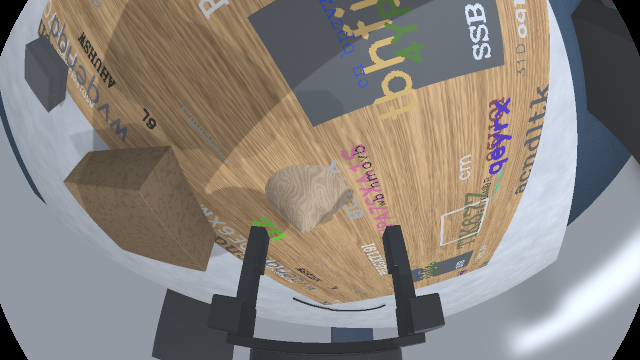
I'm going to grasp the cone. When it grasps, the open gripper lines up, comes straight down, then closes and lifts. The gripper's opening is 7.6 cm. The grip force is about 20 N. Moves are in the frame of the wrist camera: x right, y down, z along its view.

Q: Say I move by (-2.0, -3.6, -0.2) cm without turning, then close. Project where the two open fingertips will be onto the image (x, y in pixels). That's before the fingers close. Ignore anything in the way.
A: (236, 178) and (354, 177)

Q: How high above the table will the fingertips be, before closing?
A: 2.4 cm

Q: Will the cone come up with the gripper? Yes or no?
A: No
